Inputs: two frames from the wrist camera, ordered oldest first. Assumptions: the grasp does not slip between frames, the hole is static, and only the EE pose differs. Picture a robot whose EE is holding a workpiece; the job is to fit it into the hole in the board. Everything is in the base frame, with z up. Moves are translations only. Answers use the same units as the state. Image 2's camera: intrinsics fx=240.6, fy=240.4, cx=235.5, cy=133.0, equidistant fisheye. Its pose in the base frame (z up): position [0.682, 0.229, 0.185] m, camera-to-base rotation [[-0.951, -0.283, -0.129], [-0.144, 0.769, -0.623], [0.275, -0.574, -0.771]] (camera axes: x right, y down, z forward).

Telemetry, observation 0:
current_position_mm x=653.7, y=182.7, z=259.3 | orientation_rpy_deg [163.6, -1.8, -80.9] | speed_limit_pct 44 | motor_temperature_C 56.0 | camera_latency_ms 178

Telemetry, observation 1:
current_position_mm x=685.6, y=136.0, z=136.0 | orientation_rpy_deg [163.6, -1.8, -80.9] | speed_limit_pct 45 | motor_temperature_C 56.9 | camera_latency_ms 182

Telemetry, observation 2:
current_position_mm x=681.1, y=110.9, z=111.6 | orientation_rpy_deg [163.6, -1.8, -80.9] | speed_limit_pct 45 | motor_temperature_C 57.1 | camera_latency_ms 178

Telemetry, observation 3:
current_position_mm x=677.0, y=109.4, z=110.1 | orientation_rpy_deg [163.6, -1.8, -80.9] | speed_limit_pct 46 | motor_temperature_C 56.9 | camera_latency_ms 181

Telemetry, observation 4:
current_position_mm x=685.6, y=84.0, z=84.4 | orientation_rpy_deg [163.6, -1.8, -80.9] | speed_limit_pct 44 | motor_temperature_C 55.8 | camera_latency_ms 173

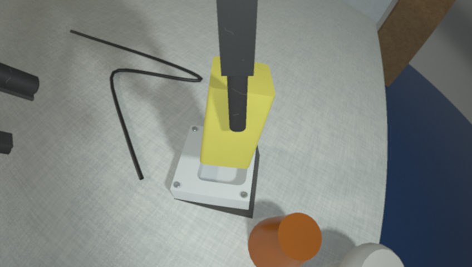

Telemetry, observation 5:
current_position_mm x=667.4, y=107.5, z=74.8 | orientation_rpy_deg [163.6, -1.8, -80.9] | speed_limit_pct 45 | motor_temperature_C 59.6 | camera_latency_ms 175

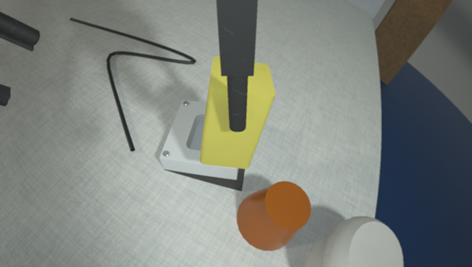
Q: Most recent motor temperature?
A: 59.6 C
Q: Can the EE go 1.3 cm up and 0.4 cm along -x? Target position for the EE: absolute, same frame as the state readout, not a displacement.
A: x=663.4, y=107.5, z=87.8
